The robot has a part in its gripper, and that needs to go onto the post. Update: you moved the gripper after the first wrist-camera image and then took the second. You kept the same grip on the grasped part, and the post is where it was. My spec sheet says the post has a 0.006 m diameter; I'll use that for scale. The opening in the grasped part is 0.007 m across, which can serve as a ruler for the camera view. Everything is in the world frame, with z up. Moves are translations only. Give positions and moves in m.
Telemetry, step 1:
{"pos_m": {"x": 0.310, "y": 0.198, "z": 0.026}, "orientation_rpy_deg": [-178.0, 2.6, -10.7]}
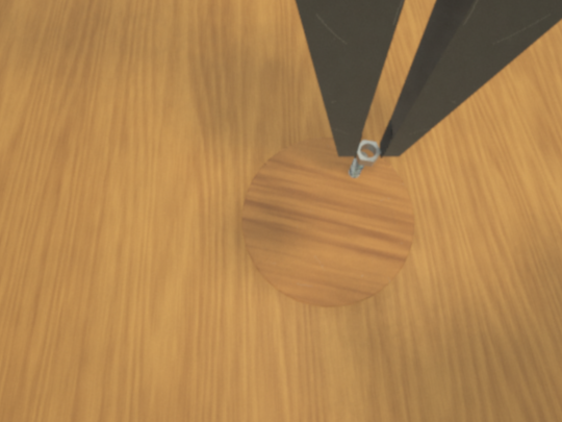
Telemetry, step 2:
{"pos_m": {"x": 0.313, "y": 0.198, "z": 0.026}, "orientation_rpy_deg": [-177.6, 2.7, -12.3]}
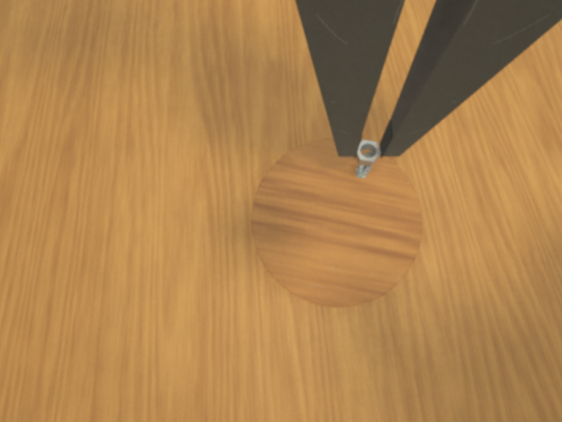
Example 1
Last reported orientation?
[-177.6, 2.7, -12.3]
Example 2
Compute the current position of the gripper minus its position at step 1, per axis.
{"x": 0.003, "y": 0.000, "z": 0.000}
